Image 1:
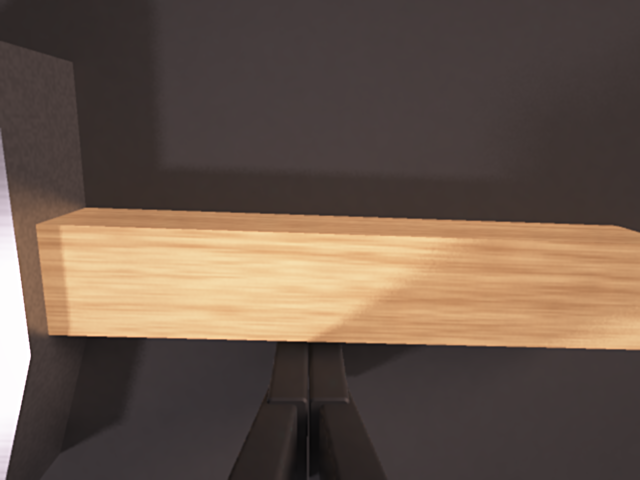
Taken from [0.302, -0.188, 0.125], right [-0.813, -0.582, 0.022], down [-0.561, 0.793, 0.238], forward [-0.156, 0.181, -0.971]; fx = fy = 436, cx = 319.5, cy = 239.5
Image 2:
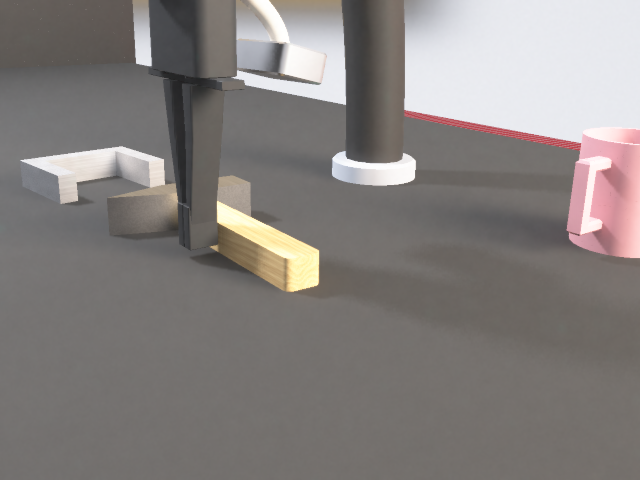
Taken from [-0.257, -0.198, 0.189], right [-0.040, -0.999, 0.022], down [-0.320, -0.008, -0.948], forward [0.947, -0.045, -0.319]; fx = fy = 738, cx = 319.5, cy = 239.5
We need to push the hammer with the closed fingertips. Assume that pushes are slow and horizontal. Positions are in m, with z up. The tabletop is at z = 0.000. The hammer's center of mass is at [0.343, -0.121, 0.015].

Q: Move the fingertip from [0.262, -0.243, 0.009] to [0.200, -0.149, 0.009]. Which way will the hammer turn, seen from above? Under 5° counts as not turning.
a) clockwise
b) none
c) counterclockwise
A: a
